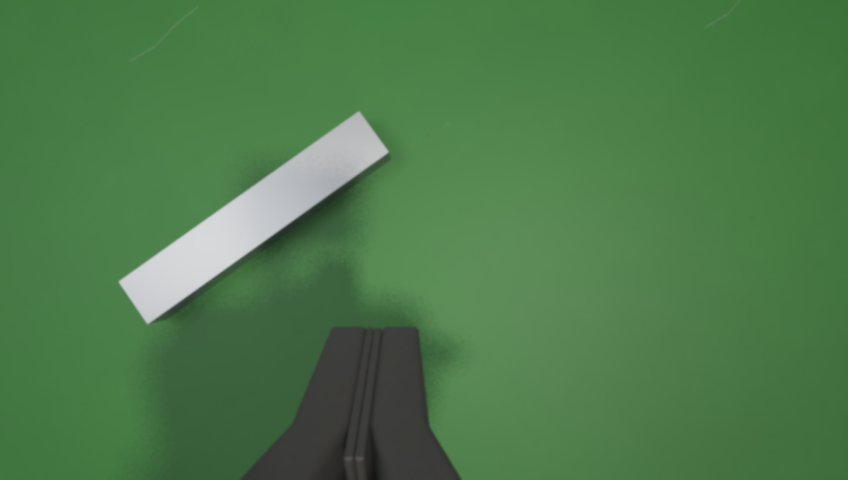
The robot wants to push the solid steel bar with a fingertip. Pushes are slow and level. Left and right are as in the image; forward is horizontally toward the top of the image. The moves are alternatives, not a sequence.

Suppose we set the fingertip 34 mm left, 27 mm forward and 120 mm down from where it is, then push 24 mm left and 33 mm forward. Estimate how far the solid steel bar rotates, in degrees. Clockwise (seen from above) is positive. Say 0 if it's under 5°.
-24

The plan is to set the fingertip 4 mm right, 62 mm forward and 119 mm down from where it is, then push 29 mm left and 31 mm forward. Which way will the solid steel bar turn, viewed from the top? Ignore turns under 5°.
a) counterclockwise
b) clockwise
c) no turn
a

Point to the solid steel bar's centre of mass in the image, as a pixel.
(260, 218)
